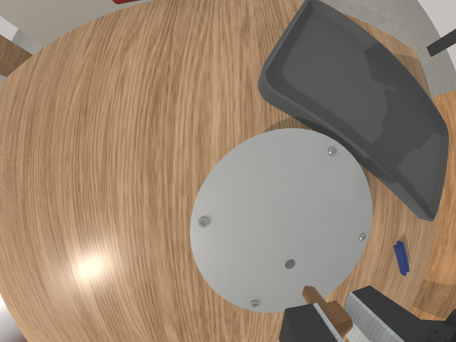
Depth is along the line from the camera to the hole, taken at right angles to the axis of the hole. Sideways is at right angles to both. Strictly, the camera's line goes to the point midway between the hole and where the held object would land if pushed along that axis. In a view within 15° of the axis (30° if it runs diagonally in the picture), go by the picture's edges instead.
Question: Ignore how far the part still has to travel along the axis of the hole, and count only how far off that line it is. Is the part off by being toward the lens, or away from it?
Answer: Toward the lens, 4.6 mm.
